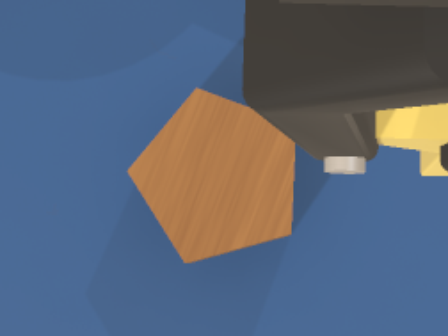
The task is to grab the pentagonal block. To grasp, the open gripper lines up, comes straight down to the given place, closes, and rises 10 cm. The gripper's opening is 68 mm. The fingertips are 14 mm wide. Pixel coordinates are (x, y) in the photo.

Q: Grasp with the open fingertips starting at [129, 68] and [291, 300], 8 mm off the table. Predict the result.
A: It's held firmly, and lifts cleanly.
